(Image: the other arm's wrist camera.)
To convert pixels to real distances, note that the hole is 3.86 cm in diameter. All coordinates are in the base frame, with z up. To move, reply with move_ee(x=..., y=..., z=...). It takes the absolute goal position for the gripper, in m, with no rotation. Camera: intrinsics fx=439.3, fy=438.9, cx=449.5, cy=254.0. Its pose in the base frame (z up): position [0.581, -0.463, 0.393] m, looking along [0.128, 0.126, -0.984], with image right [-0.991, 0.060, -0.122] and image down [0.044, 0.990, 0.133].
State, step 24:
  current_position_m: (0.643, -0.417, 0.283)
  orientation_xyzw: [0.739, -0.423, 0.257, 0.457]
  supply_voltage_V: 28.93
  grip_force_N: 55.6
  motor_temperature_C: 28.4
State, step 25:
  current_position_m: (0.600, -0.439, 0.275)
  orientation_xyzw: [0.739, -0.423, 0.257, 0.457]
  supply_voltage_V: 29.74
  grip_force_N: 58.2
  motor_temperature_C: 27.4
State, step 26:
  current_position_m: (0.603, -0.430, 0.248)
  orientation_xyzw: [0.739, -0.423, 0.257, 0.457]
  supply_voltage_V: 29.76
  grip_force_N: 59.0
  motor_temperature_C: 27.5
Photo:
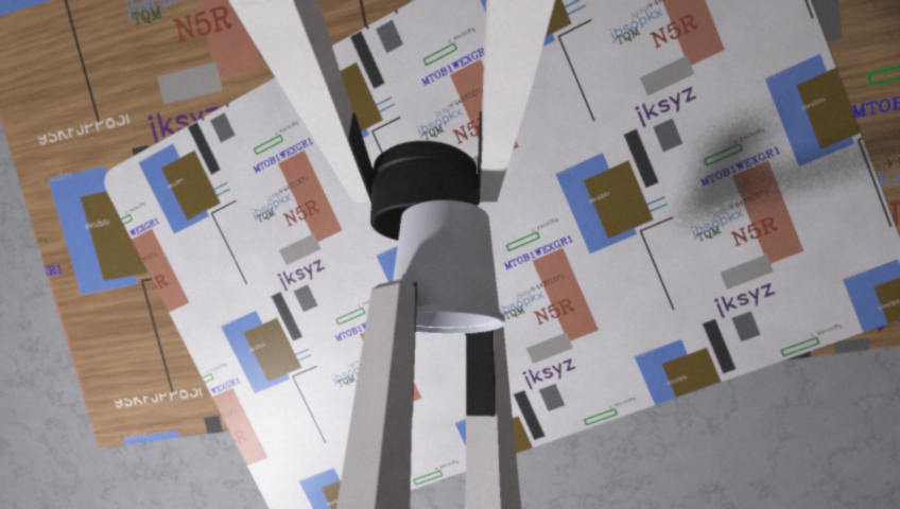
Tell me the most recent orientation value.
[0.739, -0.423, 0.257, 0.457]
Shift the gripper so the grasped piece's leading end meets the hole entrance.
move_ee(x=0.612, y=-0.428, z=0.242)
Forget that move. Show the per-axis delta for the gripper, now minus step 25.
(0.003, 0.009, -0.027)
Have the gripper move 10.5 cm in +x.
move_ee(x=0.708, y=-0.430, z=0.248)
